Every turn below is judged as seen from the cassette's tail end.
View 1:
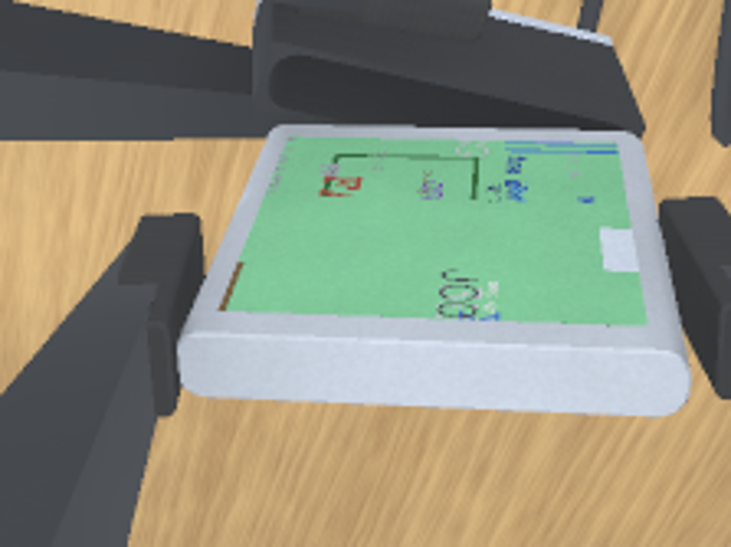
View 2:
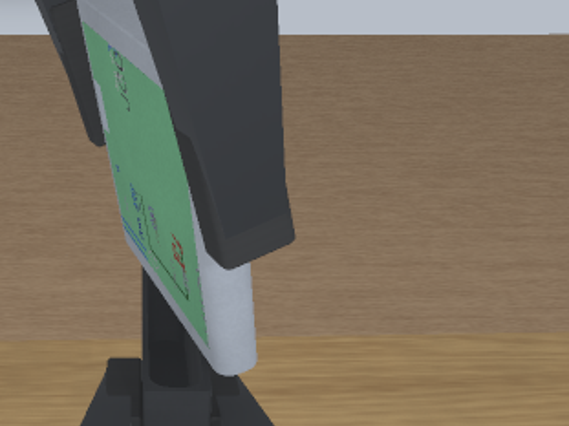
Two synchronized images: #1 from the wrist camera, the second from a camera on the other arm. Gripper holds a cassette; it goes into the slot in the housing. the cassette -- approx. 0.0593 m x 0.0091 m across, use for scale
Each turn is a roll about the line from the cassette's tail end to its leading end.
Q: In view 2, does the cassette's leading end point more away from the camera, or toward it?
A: away
